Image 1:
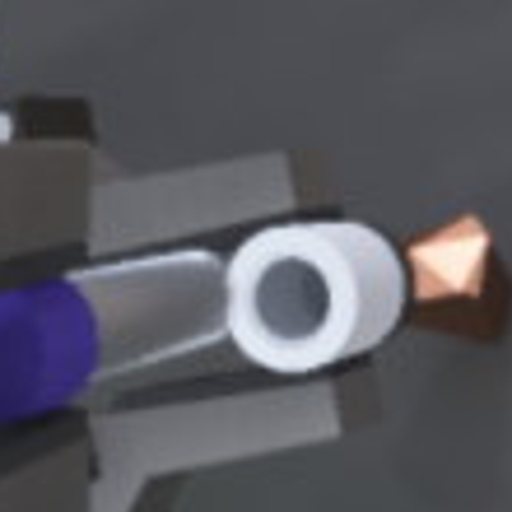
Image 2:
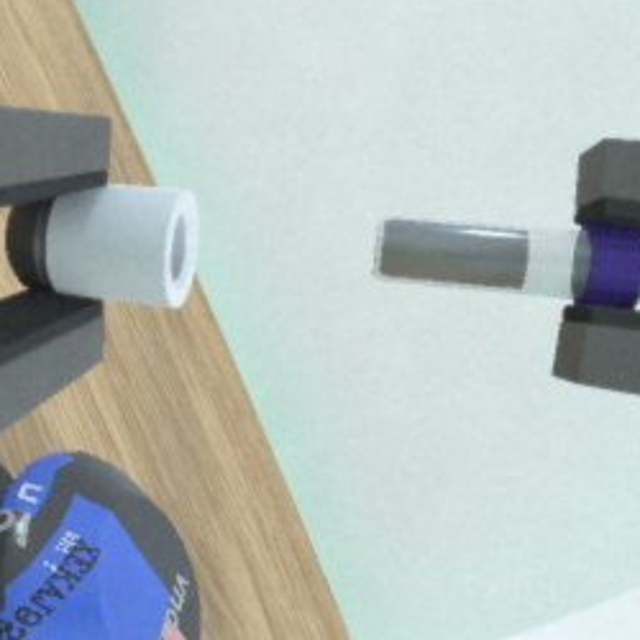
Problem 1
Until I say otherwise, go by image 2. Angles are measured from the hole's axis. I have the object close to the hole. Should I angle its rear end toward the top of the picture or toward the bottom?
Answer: Top
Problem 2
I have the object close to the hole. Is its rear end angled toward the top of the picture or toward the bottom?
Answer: Bottom
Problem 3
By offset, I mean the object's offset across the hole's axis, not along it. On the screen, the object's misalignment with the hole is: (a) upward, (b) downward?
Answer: (a) upward
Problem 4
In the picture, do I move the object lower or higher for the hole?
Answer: Move it lower in the picture.
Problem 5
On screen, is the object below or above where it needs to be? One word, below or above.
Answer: above
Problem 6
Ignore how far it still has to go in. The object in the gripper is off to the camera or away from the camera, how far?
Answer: Away from the camera, 1.9 mm.
